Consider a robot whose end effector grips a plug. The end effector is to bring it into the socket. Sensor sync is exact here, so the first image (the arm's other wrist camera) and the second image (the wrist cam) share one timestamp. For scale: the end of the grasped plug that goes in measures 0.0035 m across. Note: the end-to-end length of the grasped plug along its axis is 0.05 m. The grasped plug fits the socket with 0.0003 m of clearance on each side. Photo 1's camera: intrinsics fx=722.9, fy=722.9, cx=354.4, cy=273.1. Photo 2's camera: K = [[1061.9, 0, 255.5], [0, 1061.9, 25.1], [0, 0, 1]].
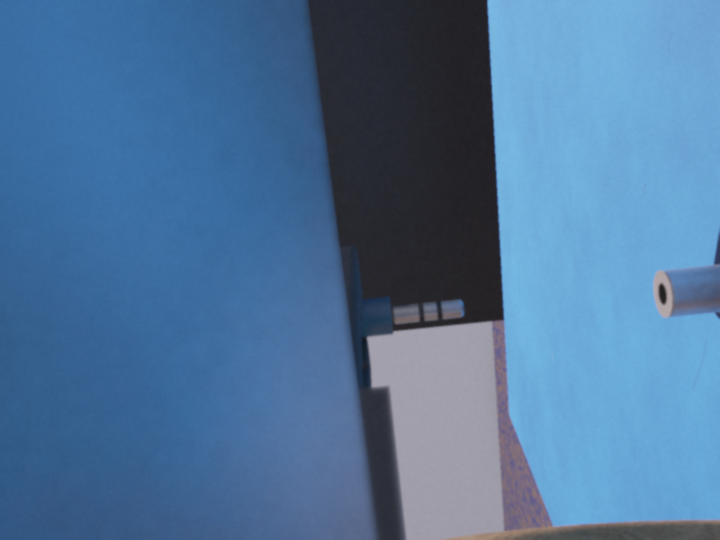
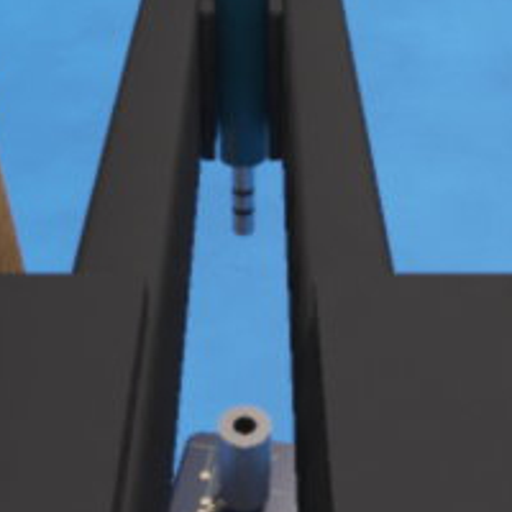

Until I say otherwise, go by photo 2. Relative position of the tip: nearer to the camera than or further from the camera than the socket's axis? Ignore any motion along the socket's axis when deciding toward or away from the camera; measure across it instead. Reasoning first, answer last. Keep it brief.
Photo 2: tip at (243, 231), socket at (244, 425)
Photo 1: tip at (463, 308), socket at (662, 294)
Let g be the gap along the axis, d the offset away from photo 2's camera, and s the offset to the right in photo 2
s ≈ 0.0 mm
In photo 2 it looks 28.5 mm out along the axis: 0.71 g + 0.71 d = 28.5
In photo 1 it looks 35.8 mm out along the axis: 0.94 g + 0.32 d - 0.14 s = 35.8
Solving: g = 37.0 mm, d = 3.1 mm
So: Further

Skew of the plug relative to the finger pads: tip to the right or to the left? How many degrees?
0°
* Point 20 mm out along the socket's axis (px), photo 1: (555, 305)
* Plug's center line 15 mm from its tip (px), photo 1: (386, 316)
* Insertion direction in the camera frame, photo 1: [0.99, -0.11, -0.04]
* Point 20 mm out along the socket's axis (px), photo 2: (244, 331)
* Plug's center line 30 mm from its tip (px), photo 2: (242, 60)
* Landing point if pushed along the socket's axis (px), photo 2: (244, 411)
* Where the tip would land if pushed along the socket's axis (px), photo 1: (656, 288)
